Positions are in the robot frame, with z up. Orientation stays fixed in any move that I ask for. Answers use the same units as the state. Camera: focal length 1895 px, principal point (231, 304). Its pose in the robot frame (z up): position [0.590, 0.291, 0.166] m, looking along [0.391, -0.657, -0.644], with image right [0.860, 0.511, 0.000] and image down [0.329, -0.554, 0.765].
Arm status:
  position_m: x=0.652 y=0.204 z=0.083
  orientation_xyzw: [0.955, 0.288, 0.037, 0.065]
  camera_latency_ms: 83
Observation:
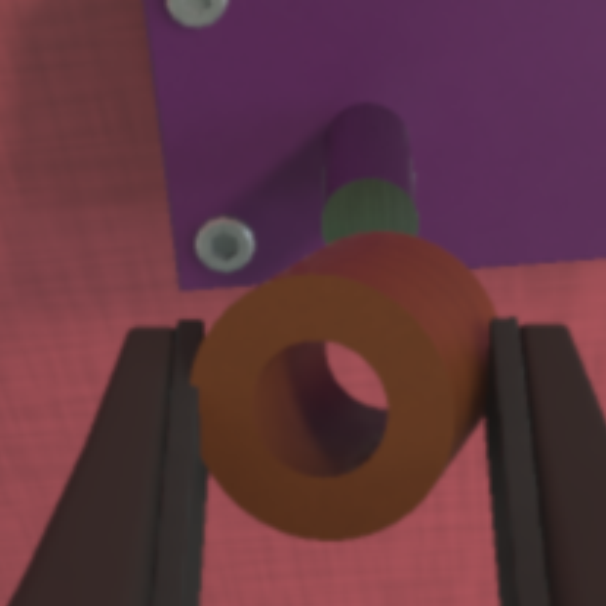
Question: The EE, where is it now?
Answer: x=0.652 y=0.204 z=0.083

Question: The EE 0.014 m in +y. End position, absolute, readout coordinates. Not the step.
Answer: x=0.652 y=0.218 z=0.083

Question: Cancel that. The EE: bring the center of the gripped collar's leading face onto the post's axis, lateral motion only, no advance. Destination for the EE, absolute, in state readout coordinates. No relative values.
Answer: x=0.652 y=0.203 z=0.083
